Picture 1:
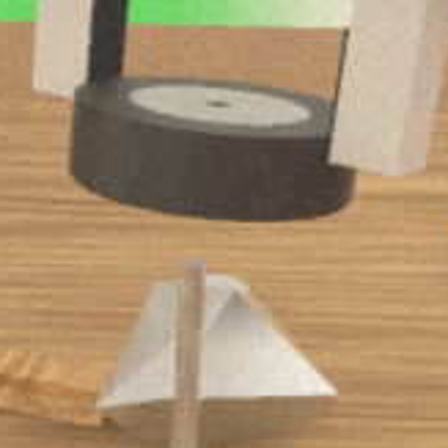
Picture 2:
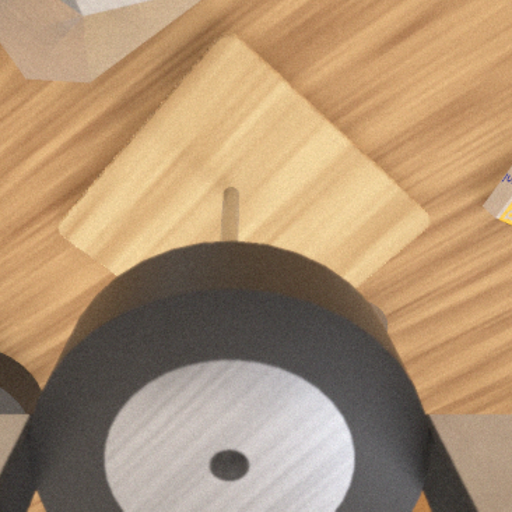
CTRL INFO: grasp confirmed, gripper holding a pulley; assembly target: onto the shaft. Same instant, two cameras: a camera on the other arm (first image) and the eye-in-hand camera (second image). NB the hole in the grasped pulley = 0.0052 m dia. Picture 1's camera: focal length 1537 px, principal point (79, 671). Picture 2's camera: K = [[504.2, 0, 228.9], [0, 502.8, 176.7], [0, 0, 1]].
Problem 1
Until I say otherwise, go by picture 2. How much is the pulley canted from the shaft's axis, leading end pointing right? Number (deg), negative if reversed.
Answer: -1
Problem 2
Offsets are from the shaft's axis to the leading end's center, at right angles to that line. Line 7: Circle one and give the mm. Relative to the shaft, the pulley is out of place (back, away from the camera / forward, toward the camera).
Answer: Forward, toward the camera, 2.4 mm
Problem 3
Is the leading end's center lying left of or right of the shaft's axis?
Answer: right
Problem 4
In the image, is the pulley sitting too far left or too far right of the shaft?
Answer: Right
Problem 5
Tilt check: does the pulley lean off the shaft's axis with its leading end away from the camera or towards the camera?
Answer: away
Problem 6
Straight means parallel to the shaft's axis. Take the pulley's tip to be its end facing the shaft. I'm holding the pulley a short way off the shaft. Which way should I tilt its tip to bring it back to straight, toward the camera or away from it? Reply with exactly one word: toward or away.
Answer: toward
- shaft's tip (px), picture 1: (193, 263)
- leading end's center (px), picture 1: (209, 185)
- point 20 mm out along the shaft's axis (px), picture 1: (198, 152)
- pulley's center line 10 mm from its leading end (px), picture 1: (216, 127)
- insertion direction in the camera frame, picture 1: [-0.01, 0.83, 0.55]
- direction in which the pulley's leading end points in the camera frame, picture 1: [-0.08, 0.86, 0.51]
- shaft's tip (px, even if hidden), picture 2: (224, 341)
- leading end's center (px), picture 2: (229, 390)
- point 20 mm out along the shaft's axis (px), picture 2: (220, 434)
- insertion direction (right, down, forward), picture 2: [0.02, -0.38, 0.93]
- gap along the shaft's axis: 13.8 mm
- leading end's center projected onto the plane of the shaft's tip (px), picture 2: (230, 331)
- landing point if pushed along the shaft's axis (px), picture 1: (205, 261)
